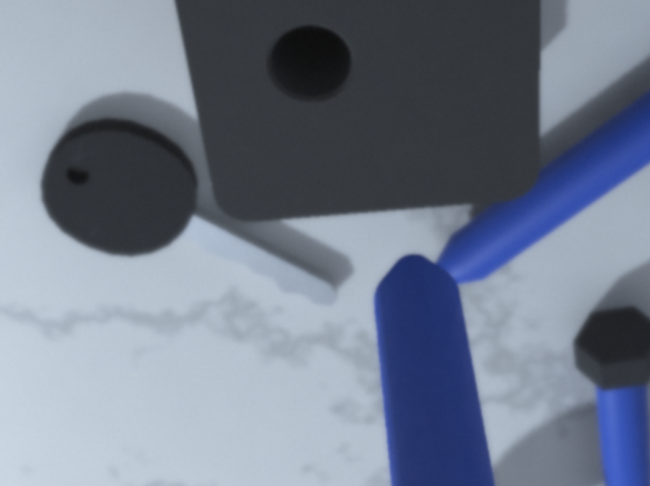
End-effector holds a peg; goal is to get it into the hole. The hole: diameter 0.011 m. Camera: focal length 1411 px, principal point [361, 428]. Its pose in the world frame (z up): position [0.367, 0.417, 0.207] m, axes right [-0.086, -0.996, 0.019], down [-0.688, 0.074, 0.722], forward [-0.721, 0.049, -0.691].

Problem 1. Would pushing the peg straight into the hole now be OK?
Not yet. Swing the peg's back end 7.2° farther from the camera, pivoting on its leading end. Shift the peg 12 mm left and 4 mm closer to the camera. Then guide it straight in.
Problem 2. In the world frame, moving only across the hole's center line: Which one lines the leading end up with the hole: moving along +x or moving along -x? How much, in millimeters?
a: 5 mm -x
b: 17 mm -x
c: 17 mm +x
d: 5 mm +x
d
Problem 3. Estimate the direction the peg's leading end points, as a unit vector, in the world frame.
[-0.12, 0.04, -0.99]
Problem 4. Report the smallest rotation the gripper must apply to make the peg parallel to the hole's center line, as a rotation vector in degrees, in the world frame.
[-2, -7, 0]
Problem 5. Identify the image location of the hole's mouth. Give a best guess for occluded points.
[311, 63]
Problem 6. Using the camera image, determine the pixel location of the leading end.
[412, 271]
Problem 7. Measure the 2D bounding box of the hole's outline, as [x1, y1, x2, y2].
[270, 27, 351, 98]
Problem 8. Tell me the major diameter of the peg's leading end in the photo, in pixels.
41
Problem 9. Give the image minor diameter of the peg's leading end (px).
35
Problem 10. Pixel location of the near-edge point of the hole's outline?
[309, 27]
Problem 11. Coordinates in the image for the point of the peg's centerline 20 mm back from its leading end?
[426, 371]
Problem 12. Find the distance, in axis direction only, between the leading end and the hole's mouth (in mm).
39
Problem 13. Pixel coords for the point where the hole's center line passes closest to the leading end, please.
[309, 245]
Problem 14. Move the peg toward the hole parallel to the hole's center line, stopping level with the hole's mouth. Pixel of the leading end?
[400, 89]
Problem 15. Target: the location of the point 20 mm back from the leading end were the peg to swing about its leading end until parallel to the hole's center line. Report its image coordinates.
[421, 389]
